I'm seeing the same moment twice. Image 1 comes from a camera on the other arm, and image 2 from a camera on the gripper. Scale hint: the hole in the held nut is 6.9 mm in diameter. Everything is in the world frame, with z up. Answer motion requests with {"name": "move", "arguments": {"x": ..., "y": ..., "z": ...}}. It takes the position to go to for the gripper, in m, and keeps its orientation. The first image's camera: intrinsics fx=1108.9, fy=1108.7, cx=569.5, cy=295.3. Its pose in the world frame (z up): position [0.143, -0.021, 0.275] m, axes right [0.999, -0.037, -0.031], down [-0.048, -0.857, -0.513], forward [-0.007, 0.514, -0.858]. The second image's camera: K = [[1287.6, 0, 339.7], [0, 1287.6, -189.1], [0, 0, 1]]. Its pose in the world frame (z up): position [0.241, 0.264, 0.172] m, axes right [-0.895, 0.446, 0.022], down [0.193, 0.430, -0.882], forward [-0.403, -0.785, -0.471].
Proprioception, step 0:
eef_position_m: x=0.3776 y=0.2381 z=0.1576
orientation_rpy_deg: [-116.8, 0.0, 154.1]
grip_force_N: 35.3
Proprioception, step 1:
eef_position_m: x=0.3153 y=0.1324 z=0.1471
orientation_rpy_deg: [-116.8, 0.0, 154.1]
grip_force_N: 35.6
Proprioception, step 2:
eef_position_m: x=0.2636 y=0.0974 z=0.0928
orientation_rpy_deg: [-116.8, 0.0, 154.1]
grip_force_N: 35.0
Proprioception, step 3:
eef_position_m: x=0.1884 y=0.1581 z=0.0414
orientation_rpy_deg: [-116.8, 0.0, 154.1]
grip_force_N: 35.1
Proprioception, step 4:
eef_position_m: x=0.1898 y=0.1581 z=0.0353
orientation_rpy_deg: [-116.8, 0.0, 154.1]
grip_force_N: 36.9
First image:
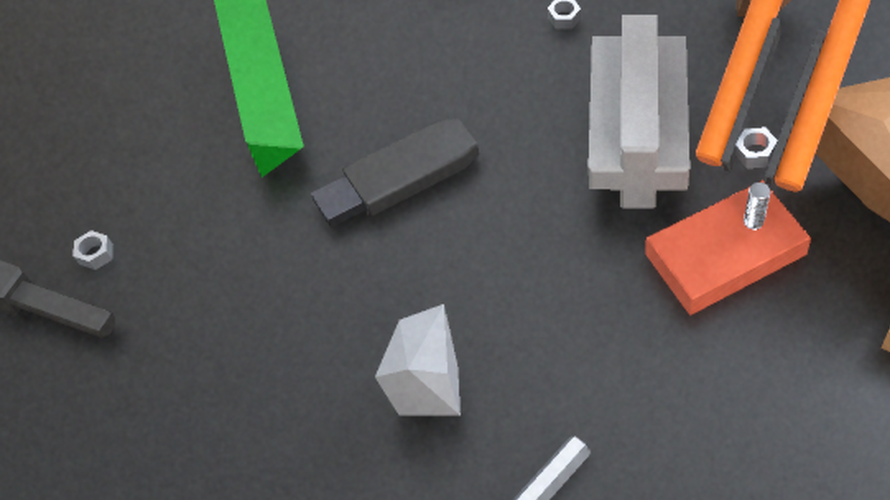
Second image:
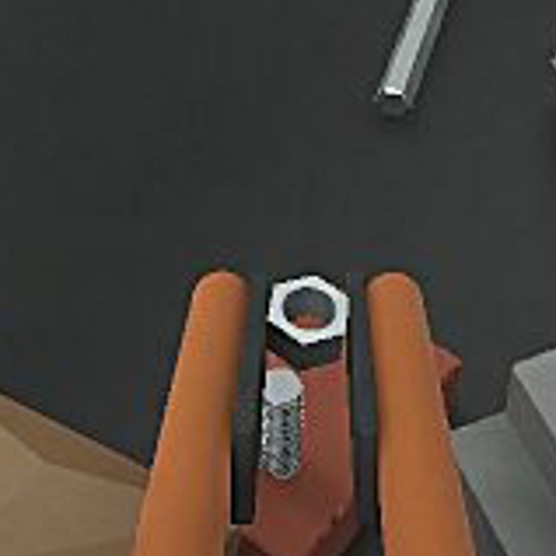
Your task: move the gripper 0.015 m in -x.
{"name": "move", "arguments": {"x": 0.1748, "y": 0.1581, "z": 0.0353}}
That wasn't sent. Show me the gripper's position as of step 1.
x=0.3153 y=0.1324 z=0.1471
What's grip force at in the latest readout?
36.9 N
